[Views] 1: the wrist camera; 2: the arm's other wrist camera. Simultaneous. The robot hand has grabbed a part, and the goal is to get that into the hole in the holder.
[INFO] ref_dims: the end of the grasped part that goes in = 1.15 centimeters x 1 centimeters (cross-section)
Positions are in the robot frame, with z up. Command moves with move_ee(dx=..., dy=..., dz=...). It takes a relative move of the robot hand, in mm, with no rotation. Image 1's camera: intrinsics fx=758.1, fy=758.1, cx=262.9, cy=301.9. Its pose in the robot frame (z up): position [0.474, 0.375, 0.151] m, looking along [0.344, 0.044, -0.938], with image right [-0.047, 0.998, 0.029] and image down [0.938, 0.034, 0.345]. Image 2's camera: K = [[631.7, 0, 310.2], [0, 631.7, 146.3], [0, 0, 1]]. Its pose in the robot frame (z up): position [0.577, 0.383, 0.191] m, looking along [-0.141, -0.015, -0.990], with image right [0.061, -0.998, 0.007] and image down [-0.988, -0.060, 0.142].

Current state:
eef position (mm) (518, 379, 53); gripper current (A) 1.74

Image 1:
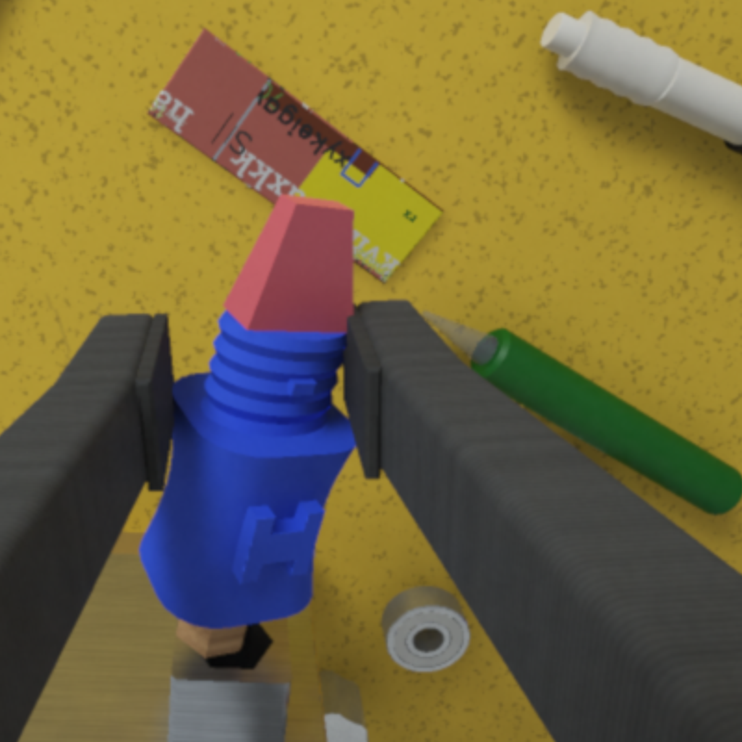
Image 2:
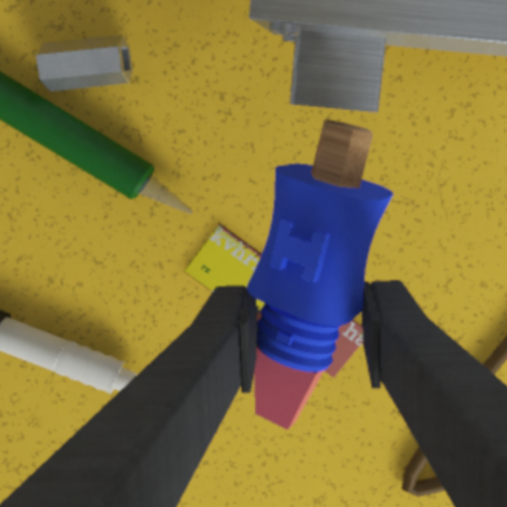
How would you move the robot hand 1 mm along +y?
move_ee(dx=0, dy=1, dz=0)
